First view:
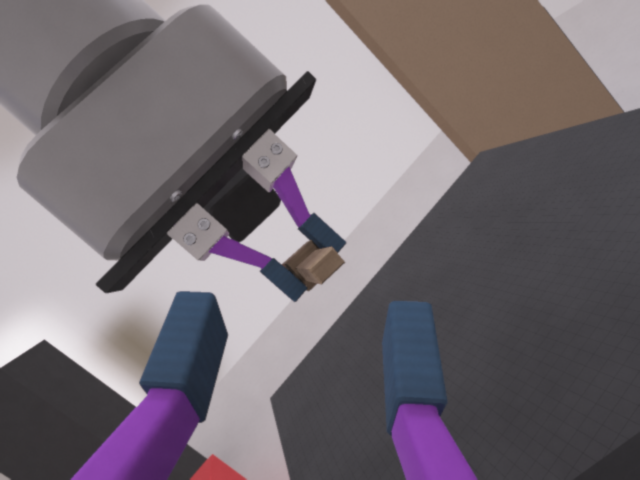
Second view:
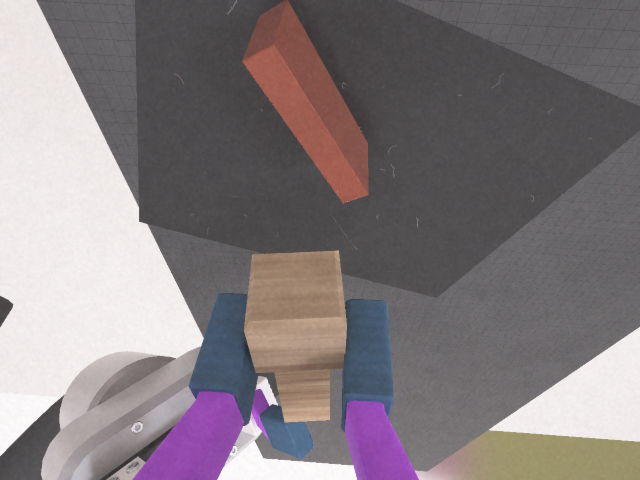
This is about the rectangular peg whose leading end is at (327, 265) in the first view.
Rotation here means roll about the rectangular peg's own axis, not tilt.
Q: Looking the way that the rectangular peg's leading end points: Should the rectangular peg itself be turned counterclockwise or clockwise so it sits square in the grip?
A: Clockwise

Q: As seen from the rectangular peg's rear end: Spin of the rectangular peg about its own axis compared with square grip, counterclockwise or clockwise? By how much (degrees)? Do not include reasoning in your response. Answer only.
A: Counterclockwise, 6.5°
